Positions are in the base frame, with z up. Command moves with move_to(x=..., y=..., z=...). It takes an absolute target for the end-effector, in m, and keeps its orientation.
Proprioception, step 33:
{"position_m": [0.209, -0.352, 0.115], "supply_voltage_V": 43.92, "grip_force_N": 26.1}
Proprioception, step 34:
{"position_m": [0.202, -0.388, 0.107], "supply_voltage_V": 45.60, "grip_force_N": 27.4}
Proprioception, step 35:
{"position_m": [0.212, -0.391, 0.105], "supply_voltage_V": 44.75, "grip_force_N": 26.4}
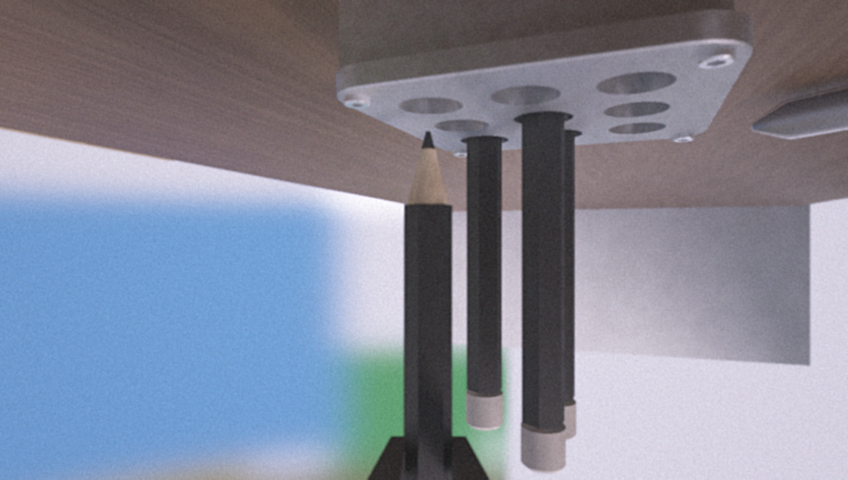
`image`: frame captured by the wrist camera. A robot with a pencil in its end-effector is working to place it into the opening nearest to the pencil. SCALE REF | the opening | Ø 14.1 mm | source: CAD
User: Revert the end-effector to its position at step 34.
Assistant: move_to(x=0.202, y=-0.388, z=0.107)
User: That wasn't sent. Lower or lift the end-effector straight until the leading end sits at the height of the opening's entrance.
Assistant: move_to(x=0.212, y=-0.391, z=0.099)
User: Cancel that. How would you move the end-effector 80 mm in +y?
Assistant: move_to(x=0.212, y=-0.311, z=0.105)
